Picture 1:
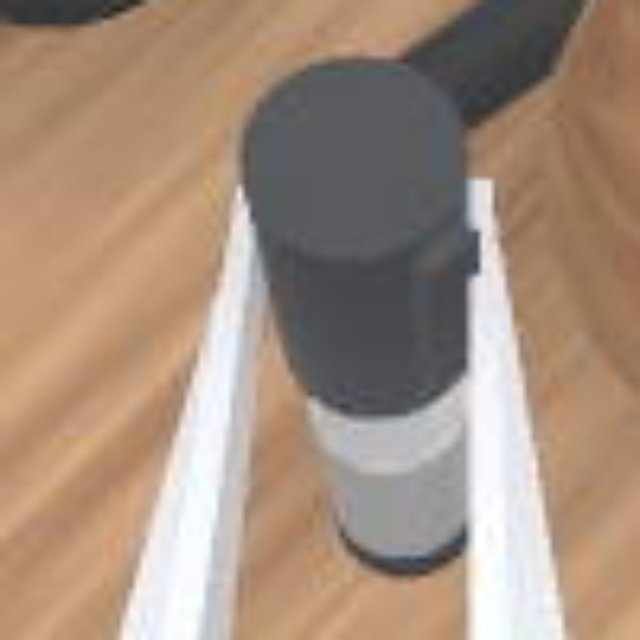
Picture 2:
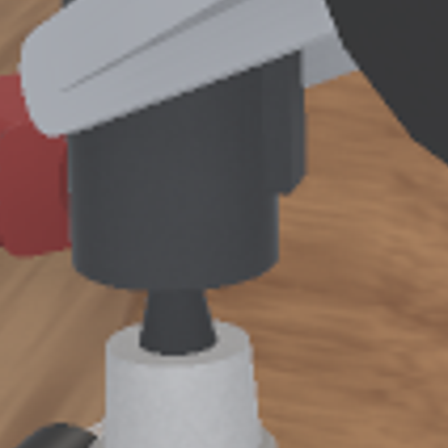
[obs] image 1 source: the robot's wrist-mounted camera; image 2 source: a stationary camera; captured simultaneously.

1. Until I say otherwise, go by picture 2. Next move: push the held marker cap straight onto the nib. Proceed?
Yes. It's lined up and straight, so slide it straight on.
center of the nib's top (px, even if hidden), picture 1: (378, 334)
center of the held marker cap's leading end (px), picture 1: (377, 331)
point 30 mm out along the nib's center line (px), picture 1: (356, 199)
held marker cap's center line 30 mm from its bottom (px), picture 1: (359, 194)
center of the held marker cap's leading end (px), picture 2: (175, 260)
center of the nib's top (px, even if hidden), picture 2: (175, 274)
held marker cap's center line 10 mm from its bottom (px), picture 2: (171, 155)
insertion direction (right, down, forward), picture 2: [0.05, 0.96, 0.27]
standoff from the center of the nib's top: 1 mm
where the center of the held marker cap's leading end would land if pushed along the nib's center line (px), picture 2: (175, 275)
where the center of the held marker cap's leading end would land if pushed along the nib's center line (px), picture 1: (378, 336)
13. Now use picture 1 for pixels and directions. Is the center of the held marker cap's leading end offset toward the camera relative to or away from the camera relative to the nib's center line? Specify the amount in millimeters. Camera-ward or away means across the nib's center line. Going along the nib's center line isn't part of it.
0 mm
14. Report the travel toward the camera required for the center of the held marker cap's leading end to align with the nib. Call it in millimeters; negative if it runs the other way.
0
